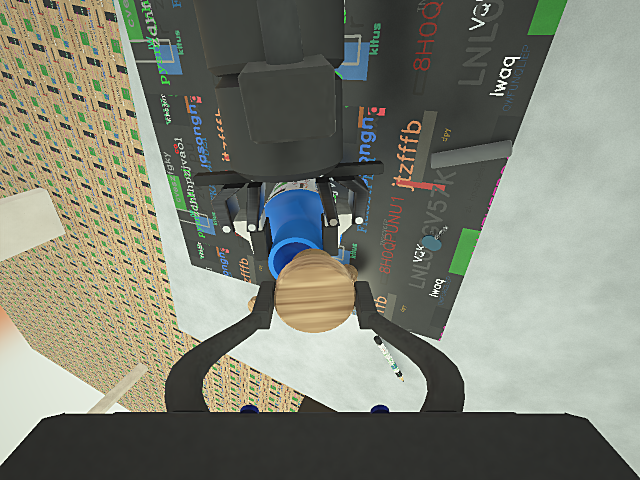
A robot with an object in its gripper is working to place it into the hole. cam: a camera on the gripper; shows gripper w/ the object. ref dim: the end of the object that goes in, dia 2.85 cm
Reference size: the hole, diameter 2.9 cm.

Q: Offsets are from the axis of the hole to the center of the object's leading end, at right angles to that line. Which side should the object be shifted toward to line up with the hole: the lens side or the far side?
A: the far side
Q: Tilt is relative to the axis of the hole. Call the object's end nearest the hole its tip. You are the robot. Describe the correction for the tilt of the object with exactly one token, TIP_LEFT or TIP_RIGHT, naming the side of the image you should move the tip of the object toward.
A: TIP_RIGHT
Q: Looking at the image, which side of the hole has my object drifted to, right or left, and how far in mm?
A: Right, 10.0 mm
